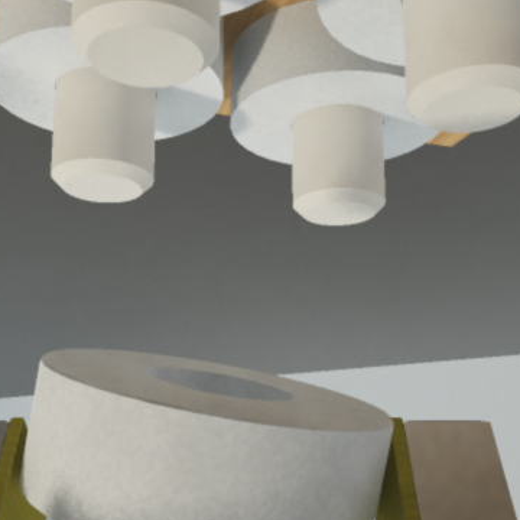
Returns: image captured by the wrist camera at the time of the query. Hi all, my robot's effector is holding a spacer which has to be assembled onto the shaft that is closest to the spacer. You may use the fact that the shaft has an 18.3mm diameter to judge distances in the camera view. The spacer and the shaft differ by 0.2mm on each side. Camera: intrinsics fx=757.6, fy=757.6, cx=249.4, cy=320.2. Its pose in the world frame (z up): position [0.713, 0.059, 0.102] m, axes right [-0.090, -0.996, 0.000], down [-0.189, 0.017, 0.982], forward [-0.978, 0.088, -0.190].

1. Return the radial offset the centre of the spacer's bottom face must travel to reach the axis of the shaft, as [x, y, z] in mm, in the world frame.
[9.0, 8.4, 0.0]

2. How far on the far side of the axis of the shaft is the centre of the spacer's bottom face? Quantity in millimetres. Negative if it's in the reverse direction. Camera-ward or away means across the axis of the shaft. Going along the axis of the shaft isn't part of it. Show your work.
Leading end at (219, 383), shaft at (145, 59)
Gap along the axis ≈ 39.3 mm
Pushed straight on, it lands at (222, 91)
Its miss has a component of 28.8 px away from the camera
Scale that way ≈ 3.91 px/mm
Offset = 28.8 / 3.91 = 7.4 mm
So: 7.4

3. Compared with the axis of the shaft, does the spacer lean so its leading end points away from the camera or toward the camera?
toward

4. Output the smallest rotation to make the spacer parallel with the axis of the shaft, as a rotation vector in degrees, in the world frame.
[12, 13, 0]

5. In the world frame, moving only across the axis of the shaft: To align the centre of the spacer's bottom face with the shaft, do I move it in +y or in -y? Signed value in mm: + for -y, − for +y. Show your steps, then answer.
Move right ≈ -9.9 mm, along [-0.18, -0.98, 0.00]
Move away from the camera ≈ -7.4 mm, along [-0.98, 0.18, 0.00]
y: -9.9 × -0.98 + -7.4 × 0.18 = 8.4 mm
So: -8.4

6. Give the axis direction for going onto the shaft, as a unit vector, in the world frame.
[0.00, 0.00, -1.00]

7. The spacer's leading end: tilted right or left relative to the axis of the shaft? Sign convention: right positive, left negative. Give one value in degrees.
9

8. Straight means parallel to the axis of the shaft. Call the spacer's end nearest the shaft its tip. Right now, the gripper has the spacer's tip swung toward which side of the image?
Right

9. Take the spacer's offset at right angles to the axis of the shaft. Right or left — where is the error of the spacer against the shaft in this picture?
Right

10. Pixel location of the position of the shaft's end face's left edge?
(87, 56)

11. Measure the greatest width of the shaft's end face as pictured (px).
117 px

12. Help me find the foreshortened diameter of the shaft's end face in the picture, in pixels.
60 px

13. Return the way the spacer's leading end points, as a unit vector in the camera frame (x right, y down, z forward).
[0.18, -0.98, -0.05]
